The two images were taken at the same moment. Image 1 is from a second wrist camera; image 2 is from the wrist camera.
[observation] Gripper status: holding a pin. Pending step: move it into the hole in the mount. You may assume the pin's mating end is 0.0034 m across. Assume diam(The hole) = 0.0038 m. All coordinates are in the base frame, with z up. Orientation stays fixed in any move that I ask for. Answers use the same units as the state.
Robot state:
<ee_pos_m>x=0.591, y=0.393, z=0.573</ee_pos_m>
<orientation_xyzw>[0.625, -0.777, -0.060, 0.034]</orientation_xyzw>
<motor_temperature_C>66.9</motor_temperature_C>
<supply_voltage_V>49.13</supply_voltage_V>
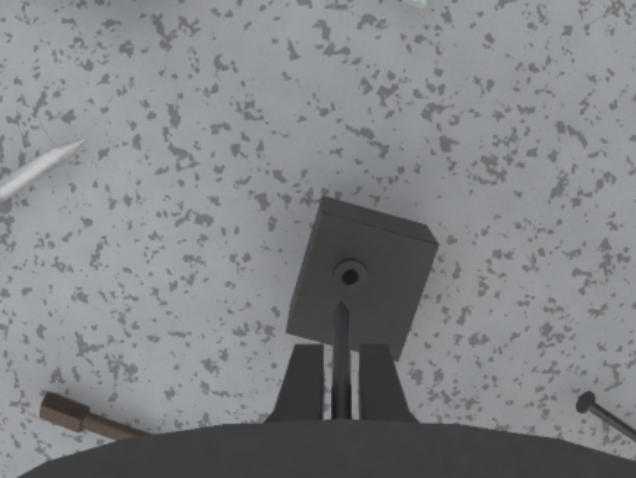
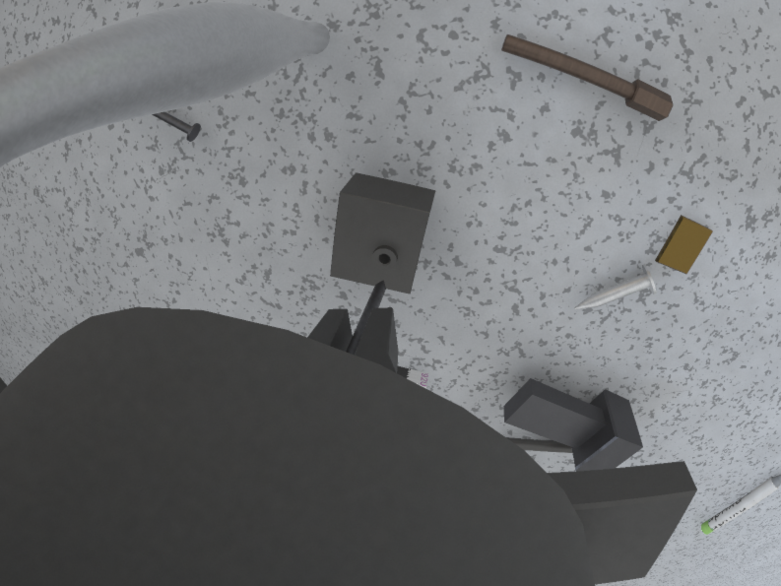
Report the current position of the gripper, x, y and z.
x=0.591, y=0.393, z=0.573
